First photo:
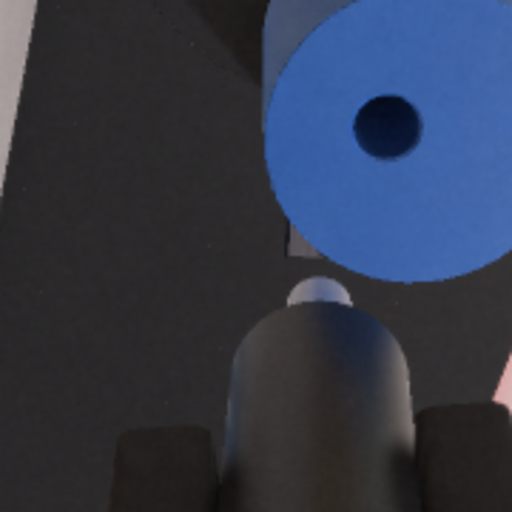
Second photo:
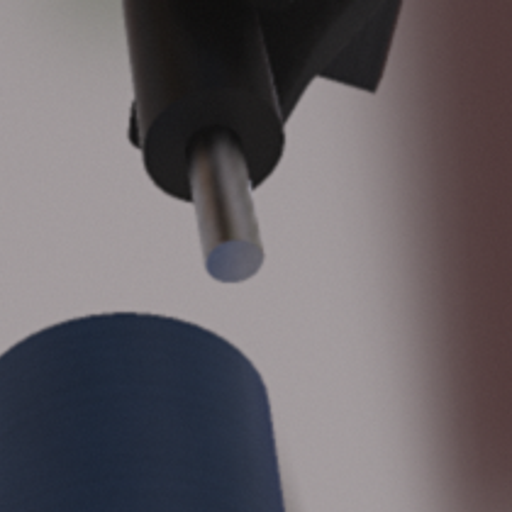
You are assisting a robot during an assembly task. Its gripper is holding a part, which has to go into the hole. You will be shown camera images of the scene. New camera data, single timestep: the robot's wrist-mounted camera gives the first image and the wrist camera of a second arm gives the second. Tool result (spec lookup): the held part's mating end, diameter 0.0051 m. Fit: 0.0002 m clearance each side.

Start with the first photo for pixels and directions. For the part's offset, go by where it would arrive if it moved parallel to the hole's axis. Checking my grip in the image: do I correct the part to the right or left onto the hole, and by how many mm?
Right, 7.3 mm
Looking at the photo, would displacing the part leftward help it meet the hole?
No
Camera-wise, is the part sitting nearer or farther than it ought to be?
farther
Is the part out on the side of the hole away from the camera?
Yes
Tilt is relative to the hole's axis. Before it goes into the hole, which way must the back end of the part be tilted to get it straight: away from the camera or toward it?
The back end must be tilted 3° away from the camera.
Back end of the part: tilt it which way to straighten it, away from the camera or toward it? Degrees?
Away from the camera, 3°
